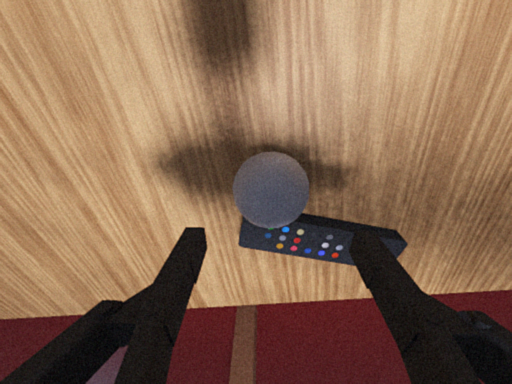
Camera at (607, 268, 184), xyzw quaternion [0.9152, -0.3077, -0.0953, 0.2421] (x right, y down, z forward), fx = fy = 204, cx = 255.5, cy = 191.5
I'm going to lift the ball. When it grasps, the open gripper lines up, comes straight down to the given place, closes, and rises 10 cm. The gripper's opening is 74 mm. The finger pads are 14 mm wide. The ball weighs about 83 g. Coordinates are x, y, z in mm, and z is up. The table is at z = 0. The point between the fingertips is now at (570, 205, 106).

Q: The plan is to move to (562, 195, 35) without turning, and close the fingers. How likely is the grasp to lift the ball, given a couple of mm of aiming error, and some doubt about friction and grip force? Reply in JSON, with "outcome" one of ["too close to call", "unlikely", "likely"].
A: {"outcome": "likely"}

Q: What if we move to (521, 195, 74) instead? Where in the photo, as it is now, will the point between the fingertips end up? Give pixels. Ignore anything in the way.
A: (227, 247)

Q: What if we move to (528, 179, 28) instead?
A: (251, 218)

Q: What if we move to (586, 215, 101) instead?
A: (292, 205)

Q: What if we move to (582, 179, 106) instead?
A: (323, 258)

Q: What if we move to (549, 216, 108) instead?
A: (231, 246)

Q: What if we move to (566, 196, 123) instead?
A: (284, 281)

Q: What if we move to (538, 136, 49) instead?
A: (286, 256)
